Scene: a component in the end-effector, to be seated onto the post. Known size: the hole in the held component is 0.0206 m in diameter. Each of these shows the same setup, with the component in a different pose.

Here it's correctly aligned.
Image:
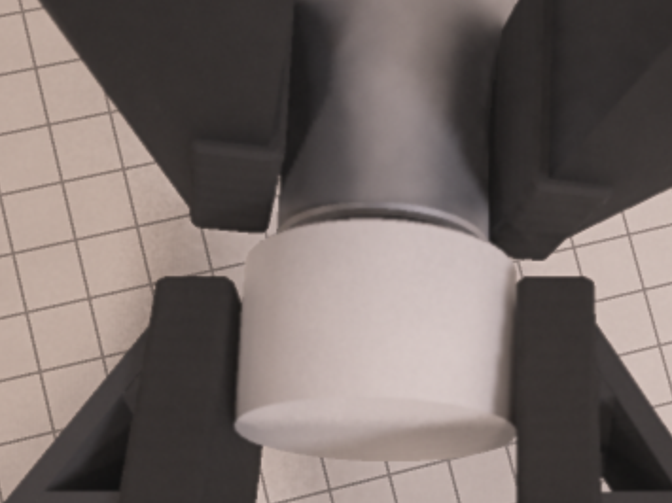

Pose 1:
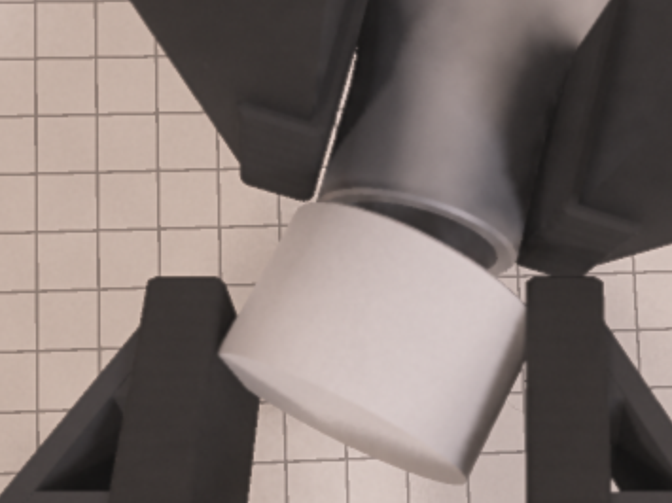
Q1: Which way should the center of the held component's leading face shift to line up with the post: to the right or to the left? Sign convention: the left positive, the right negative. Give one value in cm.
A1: 0.1

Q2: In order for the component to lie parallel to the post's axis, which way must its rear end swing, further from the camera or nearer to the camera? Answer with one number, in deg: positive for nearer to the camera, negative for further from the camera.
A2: 2

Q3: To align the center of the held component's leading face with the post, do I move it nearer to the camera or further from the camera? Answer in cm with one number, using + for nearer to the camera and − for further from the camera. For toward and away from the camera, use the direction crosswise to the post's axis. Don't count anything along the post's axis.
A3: -0.2

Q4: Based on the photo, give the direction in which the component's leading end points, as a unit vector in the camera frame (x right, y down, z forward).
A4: [0.42, -0.88, 0.23]

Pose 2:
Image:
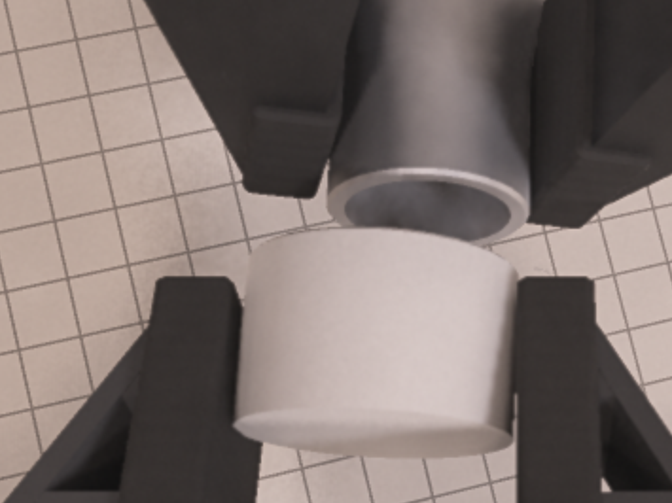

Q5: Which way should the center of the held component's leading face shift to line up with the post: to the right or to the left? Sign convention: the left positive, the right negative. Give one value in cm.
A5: -0.4

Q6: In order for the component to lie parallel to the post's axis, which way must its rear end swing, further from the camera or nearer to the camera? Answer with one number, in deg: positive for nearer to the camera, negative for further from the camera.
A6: 2

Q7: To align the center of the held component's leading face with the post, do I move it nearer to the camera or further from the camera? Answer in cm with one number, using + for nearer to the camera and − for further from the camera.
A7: -0.3

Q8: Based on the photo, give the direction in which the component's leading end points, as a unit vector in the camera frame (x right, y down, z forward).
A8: [0.03, -0.98, 0.22]
